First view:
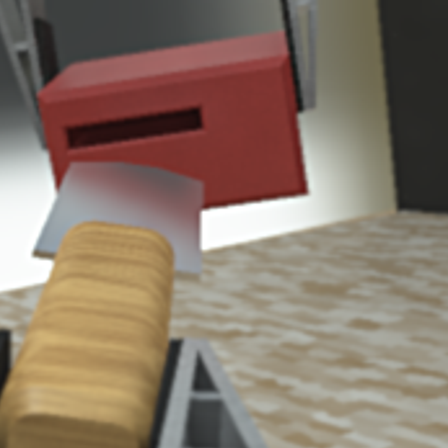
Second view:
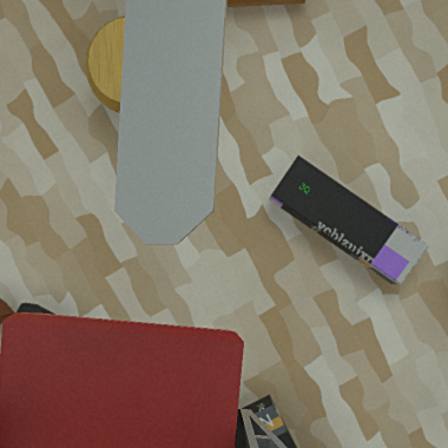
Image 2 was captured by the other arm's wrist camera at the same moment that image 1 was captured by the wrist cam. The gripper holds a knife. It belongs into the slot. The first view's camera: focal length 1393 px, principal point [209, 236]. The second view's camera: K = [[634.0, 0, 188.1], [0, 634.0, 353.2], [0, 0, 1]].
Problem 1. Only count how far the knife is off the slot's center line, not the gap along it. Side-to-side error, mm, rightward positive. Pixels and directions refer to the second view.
-1.5 mm
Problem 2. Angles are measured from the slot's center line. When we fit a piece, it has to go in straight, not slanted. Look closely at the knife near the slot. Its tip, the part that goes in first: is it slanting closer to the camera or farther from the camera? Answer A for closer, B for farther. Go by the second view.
A
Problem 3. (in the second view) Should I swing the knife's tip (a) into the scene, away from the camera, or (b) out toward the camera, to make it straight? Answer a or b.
a
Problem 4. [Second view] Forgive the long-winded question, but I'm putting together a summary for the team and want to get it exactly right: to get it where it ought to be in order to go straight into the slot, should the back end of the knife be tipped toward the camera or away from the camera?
Toward
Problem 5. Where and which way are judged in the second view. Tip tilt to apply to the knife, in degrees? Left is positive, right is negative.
+2°
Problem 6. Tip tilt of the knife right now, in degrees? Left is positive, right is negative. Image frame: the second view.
-2°
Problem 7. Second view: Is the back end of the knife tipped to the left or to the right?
left
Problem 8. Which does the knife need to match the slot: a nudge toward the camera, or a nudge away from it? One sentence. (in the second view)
It needs a nudge toward the camera.
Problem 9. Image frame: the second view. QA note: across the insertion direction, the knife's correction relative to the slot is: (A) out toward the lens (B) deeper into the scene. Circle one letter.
A
